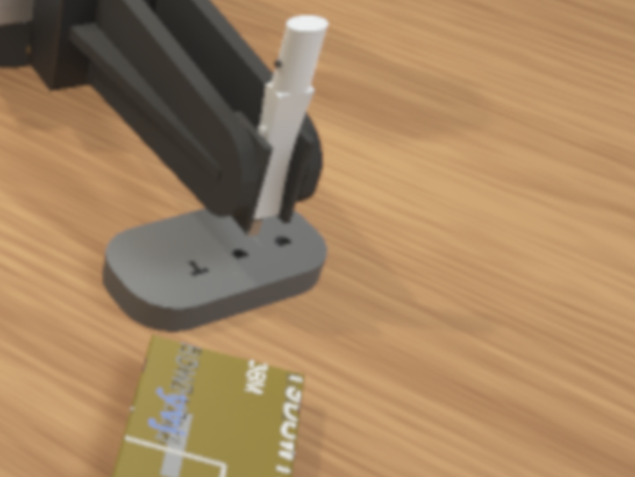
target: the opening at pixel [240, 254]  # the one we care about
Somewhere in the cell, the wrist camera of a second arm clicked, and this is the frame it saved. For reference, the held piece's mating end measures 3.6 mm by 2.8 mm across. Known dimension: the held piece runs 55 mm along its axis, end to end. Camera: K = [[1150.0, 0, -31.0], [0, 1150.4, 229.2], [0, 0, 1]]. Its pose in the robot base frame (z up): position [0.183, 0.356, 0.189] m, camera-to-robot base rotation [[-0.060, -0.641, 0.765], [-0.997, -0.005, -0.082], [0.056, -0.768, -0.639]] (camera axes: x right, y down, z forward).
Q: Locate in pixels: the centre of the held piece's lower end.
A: (250, 233)
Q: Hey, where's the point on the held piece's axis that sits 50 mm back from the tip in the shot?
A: (301, 46)
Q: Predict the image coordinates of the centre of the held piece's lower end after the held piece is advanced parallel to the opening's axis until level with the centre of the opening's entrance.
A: (240, 271)
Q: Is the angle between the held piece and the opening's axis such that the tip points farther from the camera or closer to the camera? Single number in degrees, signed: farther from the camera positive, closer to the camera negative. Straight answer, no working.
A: -0.6
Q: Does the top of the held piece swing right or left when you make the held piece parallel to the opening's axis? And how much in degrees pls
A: right, 0.3 deg
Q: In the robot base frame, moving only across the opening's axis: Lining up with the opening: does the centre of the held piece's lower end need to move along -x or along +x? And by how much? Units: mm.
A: +x, 6.2 mm
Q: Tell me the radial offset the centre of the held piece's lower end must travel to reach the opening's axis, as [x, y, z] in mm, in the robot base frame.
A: [6.2, -1.5, 0.0]
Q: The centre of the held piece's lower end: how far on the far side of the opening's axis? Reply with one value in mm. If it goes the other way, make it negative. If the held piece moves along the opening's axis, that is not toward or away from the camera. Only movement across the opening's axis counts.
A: -6.3
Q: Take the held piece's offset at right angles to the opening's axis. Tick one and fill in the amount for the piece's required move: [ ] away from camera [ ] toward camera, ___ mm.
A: Away from camera, 6.3 mm
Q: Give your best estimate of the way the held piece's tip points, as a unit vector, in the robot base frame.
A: [-0.01, 0.00, -1.00]
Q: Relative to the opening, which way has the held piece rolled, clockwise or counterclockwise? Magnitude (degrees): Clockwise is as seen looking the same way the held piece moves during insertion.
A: Unclear from this view: probably between 24.0 deg clockwise and 34.0 deg counterclockwise. I'd look again from closer, or from another side.
